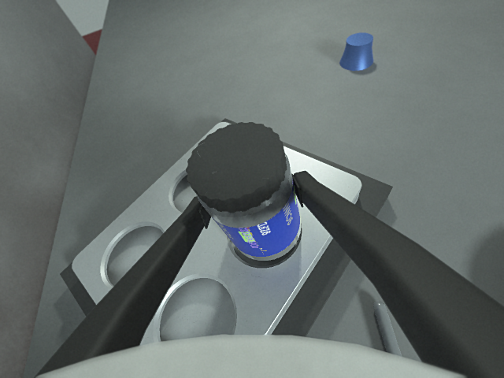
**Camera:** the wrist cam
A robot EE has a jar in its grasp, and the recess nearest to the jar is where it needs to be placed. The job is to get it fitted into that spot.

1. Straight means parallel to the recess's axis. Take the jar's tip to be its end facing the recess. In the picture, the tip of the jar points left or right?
right
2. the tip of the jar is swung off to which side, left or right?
right
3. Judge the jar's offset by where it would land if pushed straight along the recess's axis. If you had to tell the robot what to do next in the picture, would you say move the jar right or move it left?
I'd say move it left.
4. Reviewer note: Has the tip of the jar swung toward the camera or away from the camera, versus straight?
The tip has swung 2° toward the camera.
